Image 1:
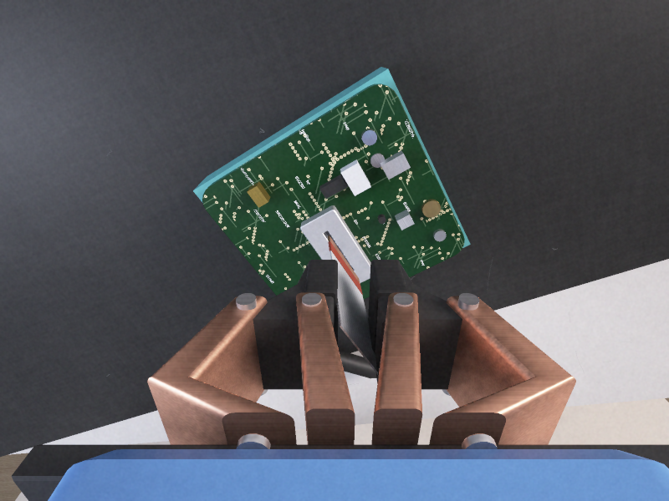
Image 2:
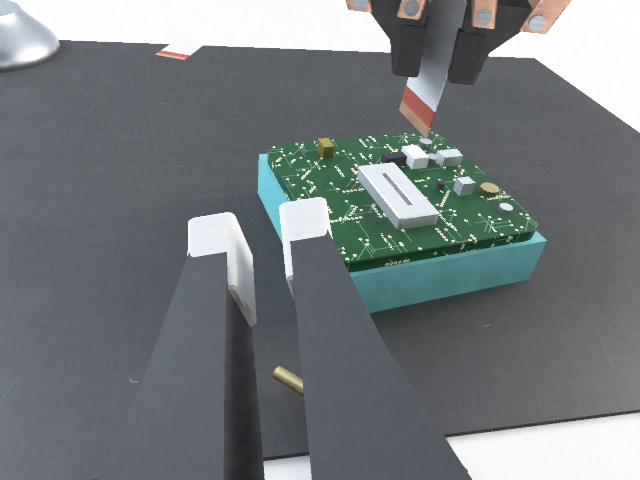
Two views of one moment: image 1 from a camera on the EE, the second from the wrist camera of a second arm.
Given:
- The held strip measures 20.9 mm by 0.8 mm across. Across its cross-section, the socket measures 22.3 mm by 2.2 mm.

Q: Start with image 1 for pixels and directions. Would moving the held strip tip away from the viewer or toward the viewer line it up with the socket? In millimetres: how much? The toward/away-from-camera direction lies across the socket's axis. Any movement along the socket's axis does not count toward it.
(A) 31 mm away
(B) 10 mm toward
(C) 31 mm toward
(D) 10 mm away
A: D
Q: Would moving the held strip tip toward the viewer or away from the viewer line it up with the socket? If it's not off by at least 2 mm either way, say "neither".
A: Away
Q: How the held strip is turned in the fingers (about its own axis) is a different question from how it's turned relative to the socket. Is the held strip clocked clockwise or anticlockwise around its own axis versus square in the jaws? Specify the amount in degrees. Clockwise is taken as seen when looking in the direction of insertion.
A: 30 deg anticlockwise
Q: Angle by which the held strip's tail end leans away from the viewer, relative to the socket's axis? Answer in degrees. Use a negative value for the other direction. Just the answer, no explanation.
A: 1
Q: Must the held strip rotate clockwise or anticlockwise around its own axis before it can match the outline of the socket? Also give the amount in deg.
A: 0 deg
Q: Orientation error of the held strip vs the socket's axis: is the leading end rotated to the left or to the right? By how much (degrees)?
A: 4 deg left
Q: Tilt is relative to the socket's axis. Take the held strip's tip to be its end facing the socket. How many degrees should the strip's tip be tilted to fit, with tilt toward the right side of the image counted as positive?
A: 4°
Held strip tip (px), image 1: (343,258)
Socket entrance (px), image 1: (339,252)
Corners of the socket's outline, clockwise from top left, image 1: (323,233), (327,231), (354,271), (350,273)
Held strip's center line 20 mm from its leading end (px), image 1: (350,292)
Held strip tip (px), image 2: (412,123)
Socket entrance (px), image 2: (396,187)
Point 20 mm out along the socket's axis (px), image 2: (407,140)
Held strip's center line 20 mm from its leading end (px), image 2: (428,70)
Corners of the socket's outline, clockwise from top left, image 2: (381,172), (386,172), (413,204), (408,204)
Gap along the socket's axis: 22 mm
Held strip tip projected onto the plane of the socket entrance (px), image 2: (400,174)
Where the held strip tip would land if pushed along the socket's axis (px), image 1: (341,231)
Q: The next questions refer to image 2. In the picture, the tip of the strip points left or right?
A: left
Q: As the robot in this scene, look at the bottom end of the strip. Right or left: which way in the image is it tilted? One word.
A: left
